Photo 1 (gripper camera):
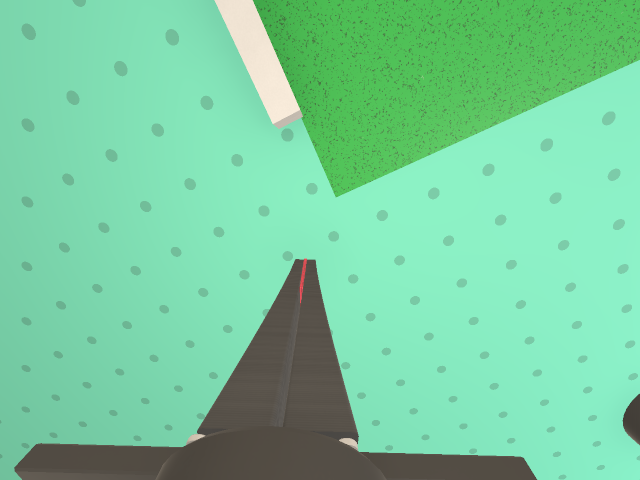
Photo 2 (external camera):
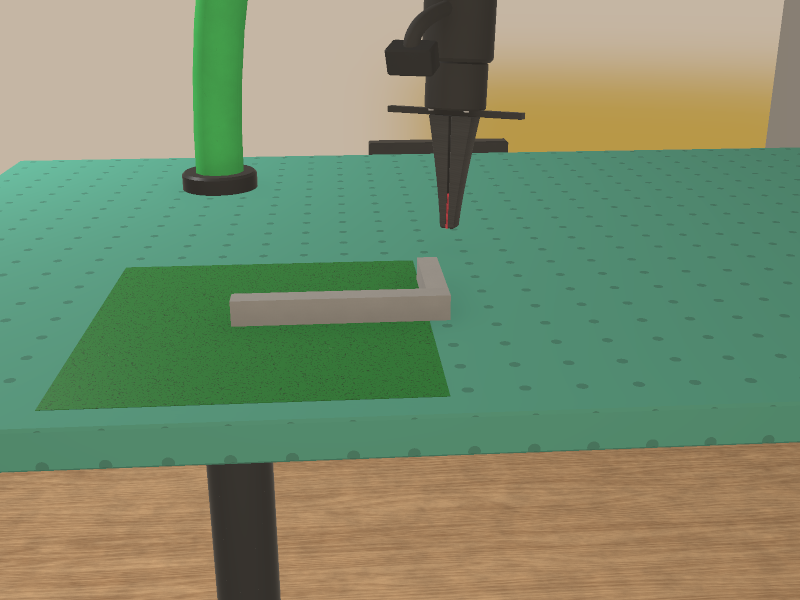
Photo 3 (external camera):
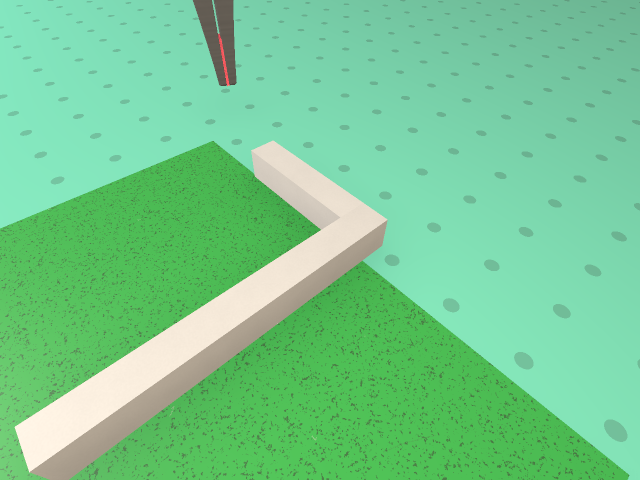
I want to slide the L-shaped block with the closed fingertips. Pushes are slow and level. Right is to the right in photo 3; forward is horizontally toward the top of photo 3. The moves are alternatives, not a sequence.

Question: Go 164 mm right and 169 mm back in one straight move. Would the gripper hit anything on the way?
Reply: No

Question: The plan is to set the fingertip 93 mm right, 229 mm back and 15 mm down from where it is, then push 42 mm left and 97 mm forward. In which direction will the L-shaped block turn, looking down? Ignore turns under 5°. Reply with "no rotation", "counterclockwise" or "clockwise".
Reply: counterclockwise

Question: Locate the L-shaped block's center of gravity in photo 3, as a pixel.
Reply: [268, 263]

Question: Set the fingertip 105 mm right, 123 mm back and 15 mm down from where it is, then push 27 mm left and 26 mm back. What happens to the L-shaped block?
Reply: It slides along with almost no turn.

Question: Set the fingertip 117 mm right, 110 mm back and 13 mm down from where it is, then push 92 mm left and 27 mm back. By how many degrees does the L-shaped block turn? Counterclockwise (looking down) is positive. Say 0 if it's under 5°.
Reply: 27

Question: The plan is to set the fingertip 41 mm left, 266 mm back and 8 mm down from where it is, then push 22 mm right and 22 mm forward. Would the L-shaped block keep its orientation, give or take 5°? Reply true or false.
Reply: true

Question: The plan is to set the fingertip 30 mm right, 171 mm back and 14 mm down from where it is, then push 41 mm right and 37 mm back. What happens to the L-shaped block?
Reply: It slides, and turns counterclockwise by about 10° (seen from above).

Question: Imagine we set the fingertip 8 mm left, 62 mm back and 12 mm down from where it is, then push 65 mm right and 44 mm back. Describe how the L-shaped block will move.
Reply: It slides, and turns clockwise by about 15° (seen from above).

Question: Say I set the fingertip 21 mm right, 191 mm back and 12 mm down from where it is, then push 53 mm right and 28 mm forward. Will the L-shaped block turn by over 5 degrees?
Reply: No.

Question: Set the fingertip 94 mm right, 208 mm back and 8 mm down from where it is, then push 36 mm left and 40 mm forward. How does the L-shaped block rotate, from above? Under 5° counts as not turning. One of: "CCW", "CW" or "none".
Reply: CCW
